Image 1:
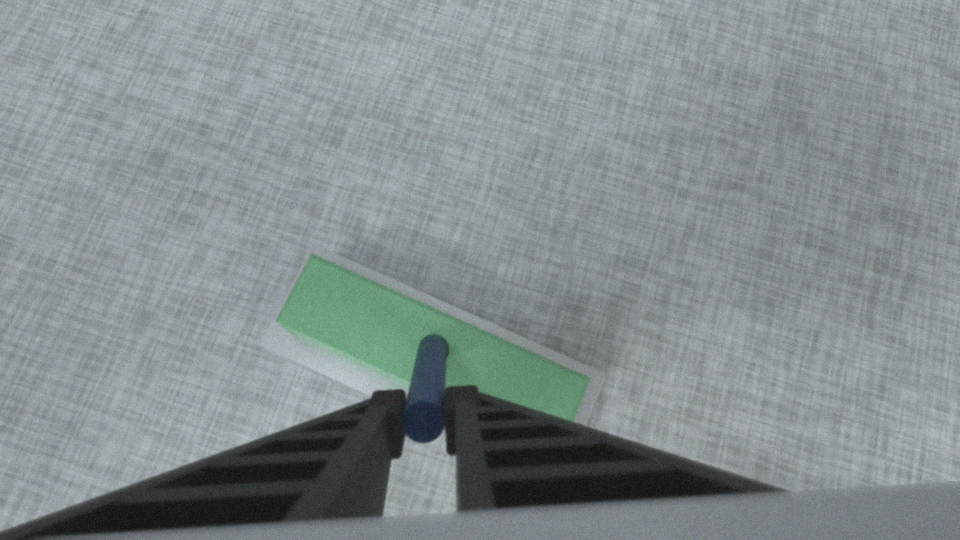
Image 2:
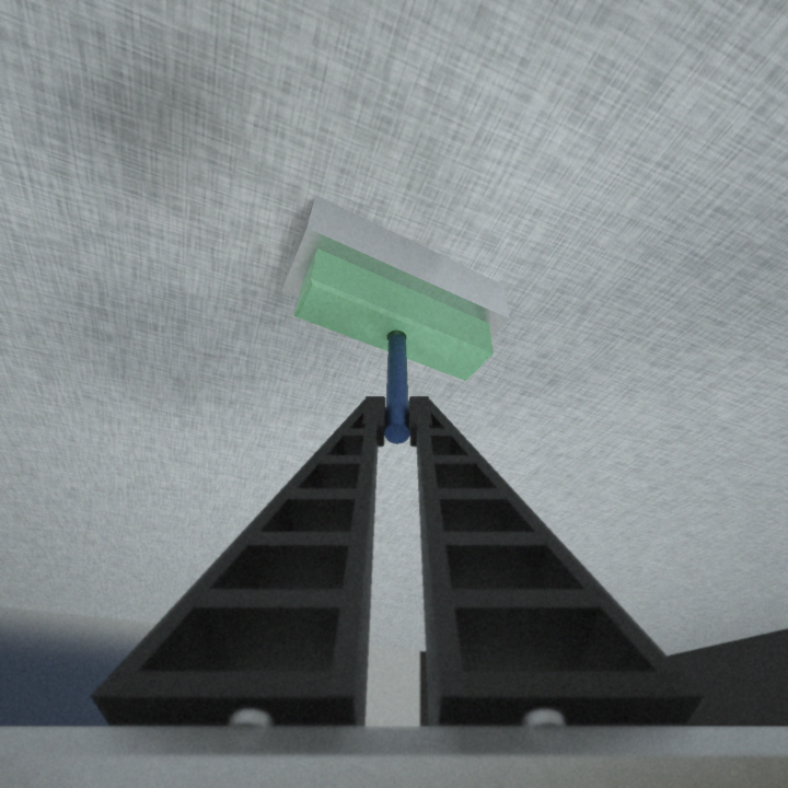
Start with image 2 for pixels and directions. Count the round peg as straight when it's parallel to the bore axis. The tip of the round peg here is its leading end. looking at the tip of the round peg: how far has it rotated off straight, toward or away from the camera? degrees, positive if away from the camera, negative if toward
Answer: +20°
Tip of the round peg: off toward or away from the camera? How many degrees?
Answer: Away, 20°
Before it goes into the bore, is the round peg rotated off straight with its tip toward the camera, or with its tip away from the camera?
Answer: It's rotated with its tip away from the camera.
